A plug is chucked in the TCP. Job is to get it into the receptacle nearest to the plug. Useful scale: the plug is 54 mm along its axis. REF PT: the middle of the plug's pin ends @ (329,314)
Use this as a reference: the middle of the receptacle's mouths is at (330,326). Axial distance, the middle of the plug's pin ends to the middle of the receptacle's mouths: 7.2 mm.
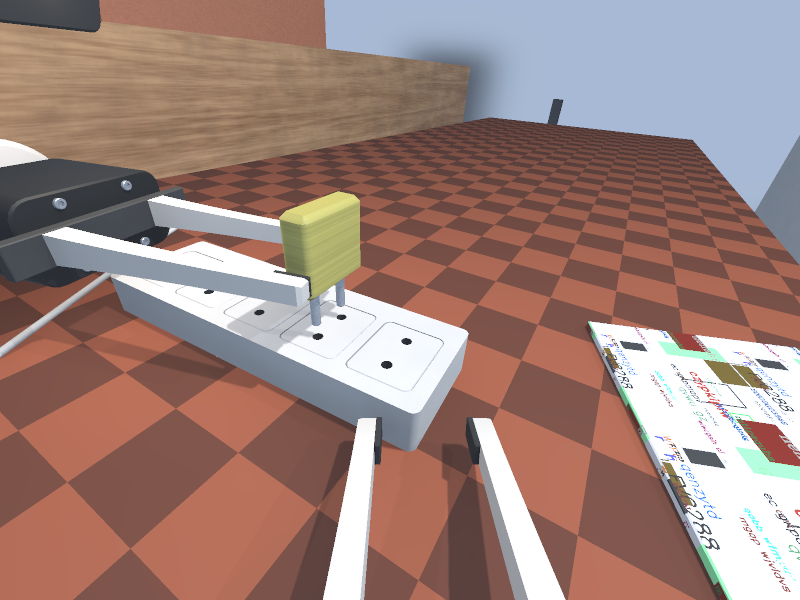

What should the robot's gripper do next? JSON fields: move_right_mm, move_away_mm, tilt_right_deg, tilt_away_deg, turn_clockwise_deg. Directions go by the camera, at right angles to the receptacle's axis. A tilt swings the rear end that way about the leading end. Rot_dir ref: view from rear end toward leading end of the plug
{"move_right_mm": 0.2, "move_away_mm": -0.1, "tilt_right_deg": 0, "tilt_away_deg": 0, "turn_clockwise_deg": 0}
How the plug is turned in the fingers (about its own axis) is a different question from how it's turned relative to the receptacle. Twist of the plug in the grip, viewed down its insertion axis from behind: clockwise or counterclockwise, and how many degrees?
Clockwise 12°
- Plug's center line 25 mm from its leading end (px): (326,267)
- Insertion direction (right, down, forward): [-0.06, 0.85, 0.53]
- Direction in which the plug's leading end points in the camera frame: [-0.05, 0.85, 0.53]
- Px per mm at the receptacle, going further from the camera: 1.2
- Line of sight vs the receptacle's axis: 54 degrees
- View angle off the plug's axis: 56 degrees
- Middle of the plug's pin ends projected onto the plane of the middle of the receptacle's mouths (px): (329,326)
